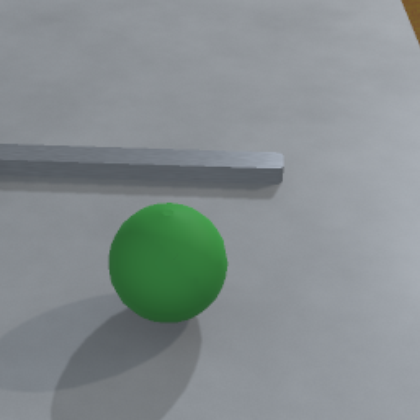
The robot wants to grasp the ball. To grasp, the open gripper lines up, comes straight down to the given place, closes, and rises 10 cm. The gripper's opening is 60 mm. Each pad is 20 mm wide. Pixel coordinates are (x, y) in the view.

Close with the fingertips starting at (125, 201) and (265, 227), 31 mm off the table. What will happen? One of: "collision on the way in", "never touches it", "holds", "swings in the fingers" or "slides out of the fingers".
slides out of the fingers
